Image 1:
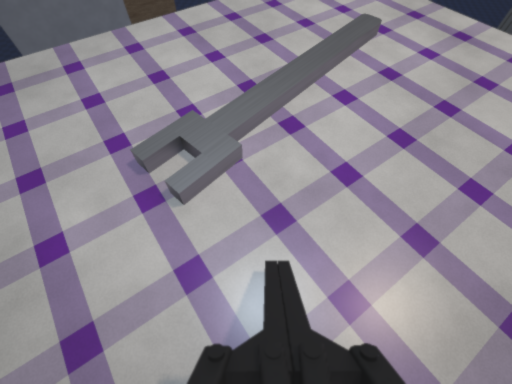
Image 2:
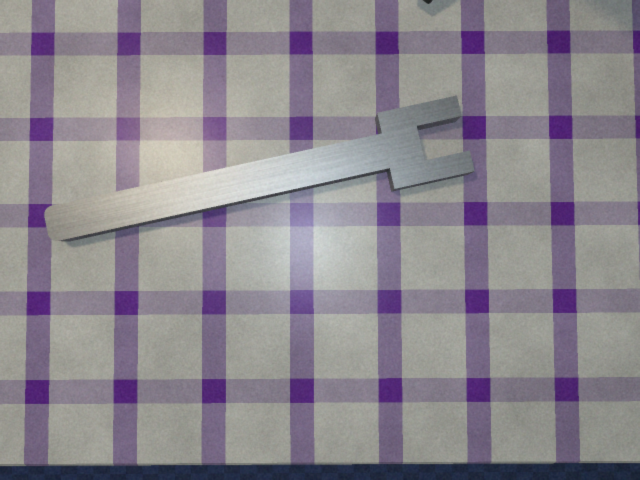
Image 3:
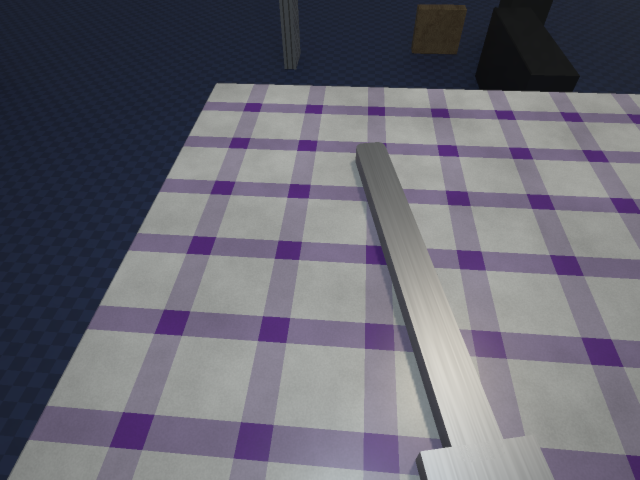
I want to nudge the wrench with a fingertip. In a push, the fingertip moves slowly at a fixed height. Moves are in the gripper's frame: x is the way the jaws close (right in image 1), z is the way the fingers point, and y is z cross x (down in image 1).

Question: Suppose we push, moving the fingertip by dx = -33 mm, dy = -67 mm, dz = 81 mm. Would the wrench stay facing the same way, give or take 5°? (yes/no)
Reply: no
